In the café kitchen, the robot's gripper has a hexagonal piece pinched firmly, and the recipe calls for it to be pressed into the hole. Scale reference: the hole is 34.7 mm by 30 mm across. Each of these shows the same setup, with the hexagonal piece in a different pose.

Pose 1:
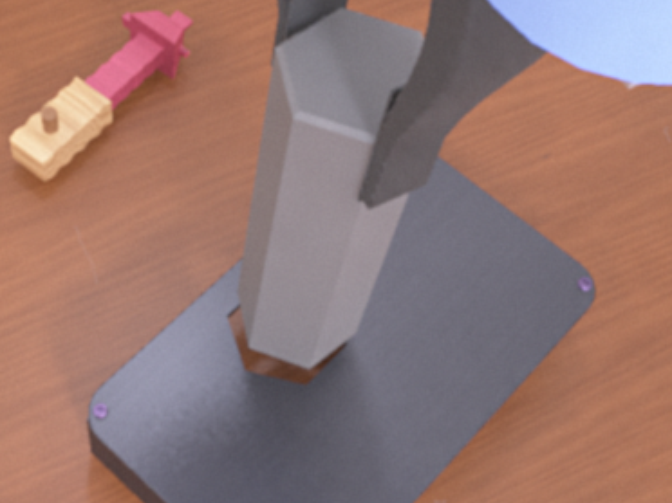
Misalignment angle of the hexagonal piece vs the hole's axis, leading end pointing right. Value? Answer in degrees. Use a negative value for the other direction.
0
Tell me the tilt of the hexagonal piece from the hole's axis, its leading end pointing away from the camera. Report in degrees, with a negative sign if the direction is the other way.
0
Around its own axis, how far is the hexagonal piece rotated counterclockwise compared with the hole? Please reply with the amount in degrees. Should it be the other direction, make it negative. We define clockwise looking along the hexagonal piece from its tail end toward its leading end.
-7
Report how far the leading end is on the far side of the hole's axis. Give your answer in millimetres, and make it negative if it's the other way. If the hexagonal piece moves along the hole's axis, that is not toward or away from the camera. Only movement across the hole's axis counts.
2
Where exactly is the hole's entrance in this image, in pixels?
(286, 330)
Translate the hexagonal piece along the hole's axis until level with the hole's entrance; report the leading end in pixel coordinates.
(292, 325)
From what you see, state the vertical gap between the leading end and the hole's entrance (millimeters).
7 mm

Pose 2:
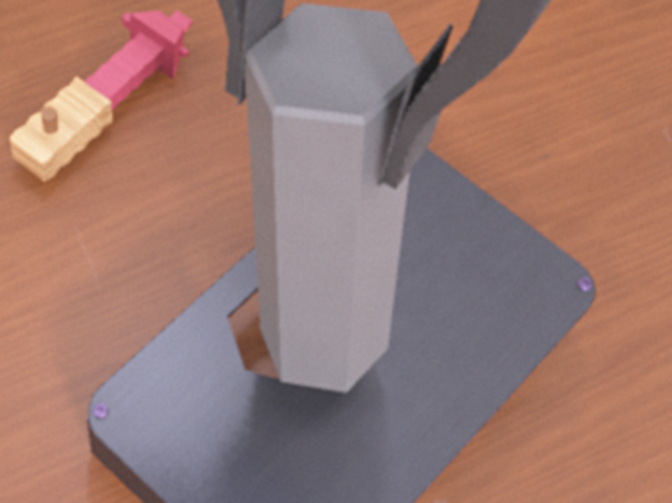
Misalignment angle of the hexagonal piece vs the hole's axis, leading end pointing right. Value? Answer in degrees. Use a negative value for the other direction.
8
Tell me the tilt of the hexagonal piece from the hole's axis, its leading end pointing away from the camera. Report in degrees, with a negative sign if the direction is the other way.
-3
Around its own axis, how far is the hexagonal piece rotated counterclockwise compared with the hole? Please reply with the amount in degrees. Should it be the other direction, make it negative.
1
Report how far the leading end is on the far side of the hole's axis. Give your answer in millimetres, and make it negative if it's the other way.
-6
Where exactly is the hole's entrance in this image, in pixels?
(286, 330)
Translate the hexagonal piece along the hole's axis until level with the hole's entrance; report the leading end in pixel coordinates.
(317, 357)
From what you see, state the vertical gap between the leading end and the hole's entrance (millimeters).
11 mm

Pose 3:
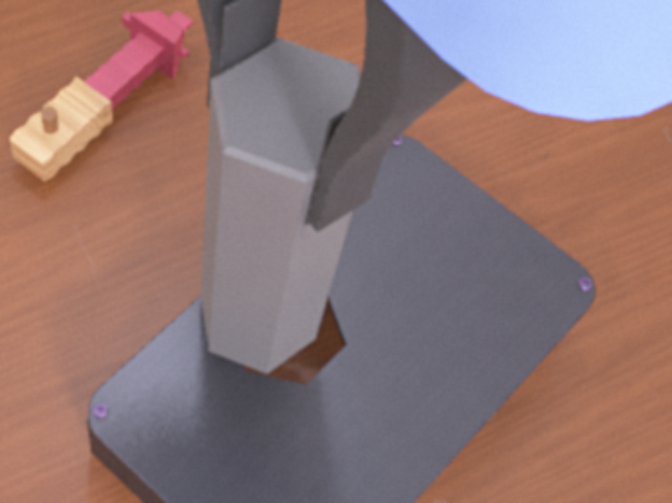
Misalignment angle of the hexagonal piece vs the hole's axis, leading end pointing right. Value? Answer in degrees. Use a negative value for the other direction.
1
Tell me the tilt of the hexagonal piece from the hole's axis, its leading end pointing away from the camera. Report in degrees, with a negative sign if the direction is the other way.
3
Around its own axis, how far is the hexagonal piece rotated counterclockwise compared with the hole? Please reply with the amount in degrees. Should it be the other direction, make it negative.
-9
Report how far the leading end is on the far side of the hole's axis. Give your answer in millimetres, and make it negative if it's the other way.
1
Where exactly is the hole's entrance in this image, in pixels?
(286, 330)
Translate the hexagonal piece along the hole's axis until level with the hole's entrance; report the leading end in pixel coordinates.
(256, 319)
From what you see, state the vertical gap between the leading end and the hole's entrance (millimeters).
1 mm

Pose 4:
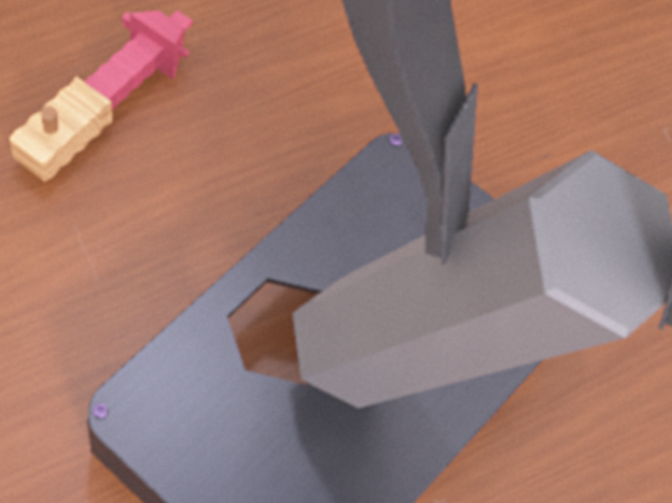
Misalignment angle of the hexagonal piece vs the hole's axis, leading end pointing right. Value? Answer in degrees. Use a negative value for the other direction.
-20
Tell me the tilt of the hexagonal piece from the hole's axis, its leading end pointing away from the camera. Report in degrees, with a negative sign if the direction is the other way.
9
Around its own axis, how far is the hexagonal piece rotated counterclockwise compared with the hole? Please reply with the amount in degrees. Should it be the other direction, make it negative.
-7
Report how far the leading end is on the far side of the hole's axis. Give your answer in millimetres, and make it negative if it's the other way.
-7
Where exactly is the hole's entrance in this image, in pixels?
(286, 330)
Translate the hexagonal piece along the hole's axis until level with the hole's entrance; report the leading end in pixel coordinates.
(336, 370)
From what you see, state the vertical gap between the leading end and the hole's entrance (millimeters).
18 mm

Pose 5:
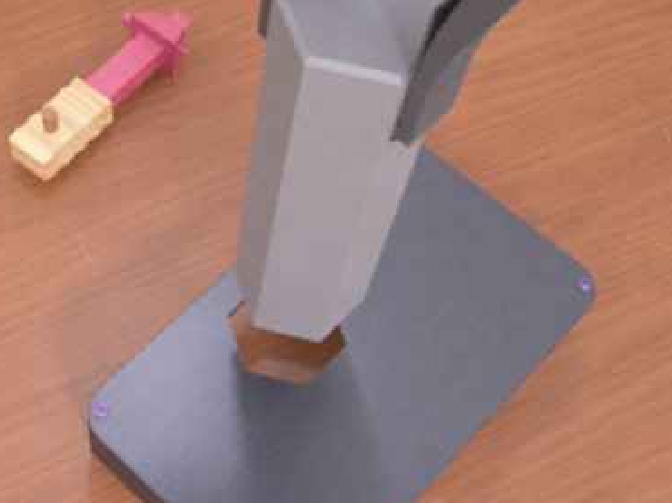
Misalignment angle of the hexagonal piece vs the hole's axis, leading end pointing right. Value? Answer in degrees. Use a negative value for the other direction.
0
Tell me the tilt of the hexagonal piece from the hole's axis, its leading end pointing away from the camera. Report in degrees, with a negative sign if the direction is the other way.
0
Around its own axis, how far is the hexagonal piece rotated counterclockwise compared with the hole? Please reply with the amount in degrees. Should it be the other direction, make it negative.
0
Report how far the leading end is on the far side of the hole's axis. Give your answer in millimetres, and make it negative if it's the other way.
0
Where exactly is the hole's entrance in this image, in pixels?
(286, 330)
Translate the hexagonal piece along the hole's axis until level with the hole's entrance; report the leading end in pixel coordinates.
(286, 330)
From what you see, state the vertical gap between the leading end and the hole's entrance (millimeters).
27 mm

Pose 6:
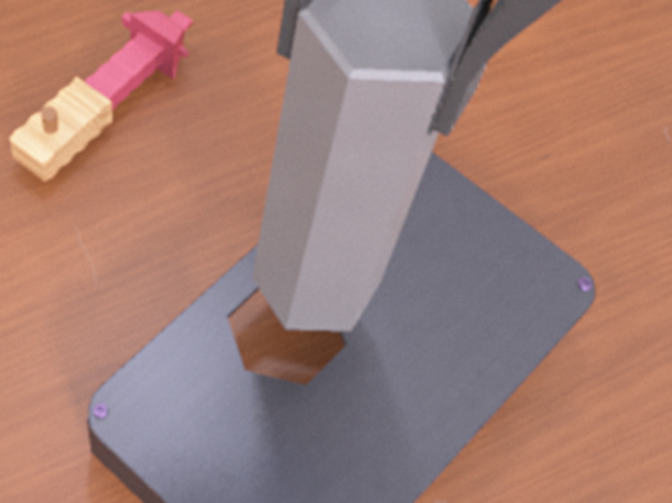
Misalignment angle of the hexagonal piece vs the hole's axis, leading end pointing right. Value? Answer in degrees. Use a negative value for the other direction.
0
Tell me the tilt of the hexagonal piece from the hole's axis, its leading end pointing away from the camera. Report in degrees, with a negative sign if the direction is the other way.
0
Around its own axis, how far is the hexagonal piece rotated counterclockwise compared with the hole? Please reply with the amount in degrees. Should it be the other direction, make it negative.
13
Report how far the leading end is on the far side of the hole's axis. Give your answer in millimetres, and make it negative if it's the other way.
6
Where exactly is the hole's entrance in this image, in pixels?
(286, 330)
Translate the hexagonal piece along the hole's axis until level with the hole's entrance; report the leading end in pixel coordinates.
(306, 314)
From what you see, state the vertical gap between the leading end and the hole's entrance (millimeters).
20 mm

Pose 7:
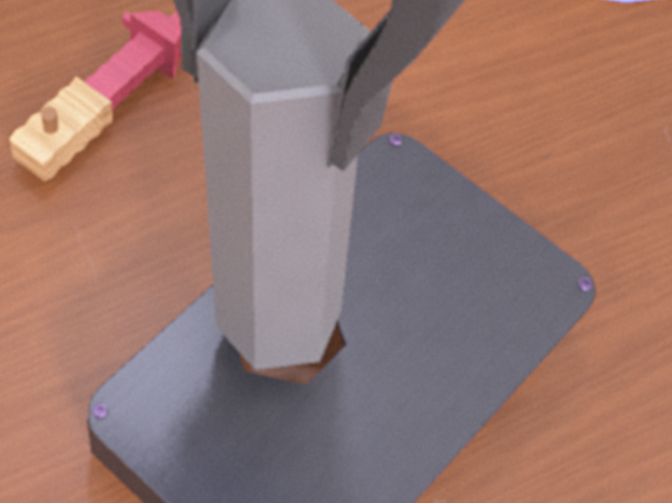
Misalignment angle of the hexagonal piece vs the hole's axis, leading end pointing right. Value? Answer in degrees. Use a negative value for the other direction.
6
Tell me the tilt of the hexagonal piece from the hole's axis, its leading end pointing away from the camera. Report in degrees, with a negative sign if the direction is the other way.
-4
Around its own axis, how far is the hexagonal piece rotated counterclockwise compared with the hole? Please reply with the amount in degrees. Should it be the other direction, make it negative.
20
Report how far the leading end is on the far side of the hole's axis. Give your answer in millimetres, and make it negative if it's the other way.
-2
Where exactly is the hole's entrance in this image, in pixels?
(286, 330)
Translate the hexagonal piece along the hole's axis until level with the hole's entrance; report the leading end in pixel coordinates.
(275, 334)
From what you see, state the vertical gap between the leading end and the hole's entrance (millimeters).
9 mm

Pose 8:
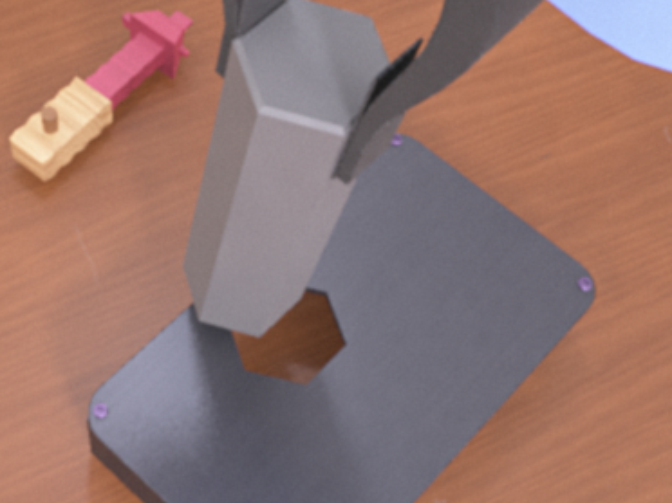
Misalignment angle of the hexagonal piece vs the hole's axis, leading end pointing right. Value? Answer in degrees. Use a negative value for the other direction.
-4
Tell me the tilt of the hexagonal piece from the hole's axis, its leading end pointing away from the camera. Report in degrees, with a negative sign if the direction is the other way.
2
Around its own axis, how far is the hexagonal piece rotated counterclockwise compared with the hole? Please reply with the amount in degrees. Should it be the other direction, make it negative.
0
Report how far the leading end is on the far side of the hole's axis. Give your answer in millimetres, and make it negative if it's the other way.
9
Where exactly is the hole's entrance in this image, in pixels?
(286, 330)
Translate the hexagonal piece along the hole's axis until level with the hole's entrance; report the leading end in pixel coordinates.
(239, 290)
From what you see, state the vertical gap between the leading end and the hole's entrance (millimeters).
4 mm
